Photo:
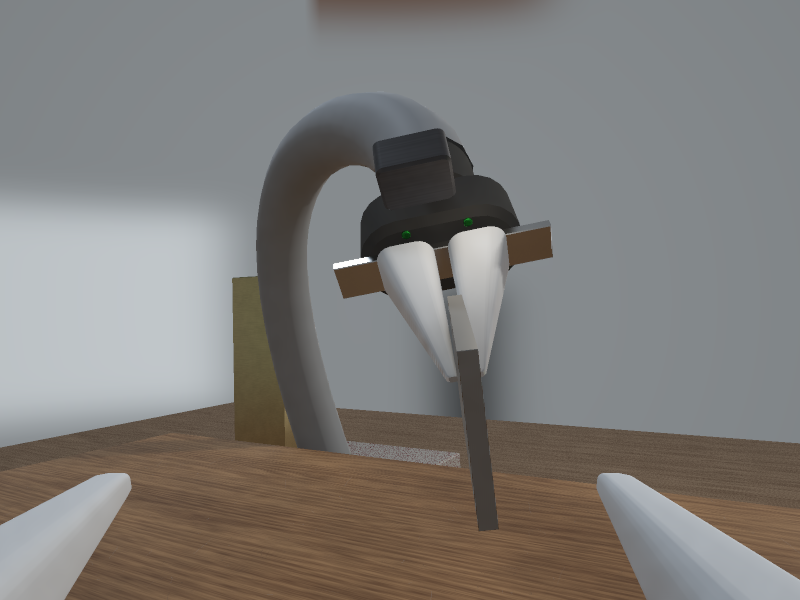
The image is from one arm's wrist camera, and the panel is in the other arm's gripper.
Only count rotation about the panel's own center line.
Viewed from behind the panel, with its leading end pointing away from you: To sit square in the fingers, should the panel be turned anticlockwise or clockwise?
clockwise
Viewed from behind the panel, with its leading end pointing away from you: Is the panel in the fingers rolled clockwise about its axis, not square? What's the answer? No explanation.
no
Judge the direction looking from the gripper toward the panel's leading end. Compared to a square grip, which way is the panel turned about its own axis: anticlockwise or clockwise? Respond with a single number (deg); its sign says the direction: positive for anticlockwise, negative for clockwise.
4
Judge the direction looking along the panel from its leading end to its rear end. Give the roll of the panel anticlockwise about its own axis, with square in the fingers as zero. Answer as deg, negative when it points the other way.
-4
